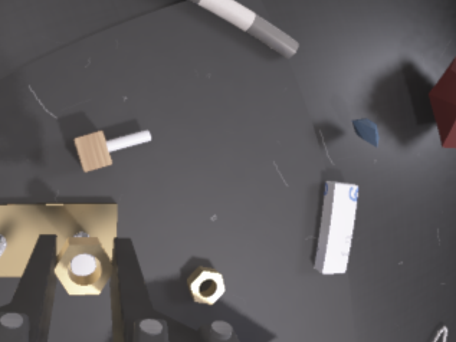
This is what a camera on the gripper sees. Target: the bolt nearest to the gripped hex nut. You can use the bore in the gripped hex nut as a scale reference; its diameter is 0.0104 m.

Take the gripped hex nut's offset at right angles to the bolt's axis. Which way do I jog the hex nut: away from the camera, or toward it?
away
